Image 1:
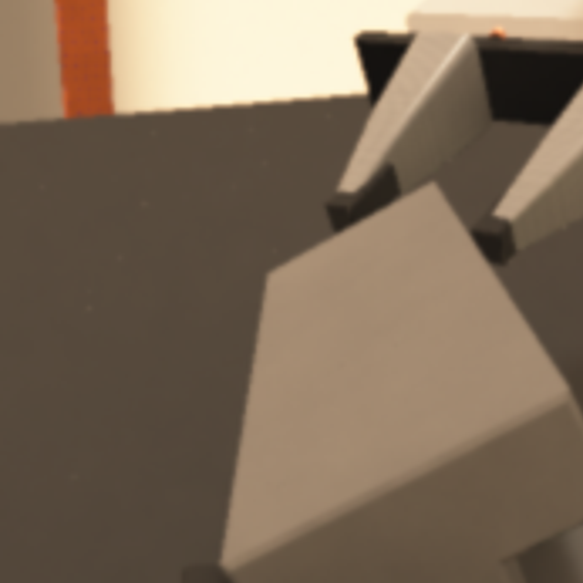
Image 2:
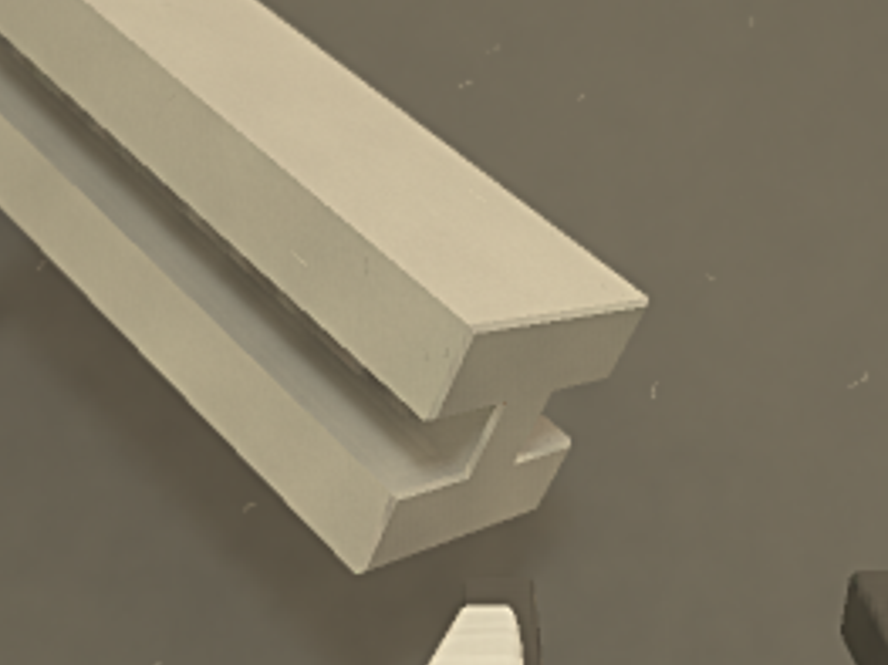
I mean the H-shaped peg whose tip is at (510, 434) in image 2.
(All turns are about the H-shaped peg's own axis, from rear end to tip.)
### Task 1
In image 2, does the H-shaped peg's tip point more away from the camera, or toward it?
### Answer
toward

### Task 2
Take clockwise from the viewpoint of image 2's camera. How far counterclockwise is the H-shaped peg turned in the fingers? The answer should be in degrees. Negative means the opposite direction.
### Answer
-30

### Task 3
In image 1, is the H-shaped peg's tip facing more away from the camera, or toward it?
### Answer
away
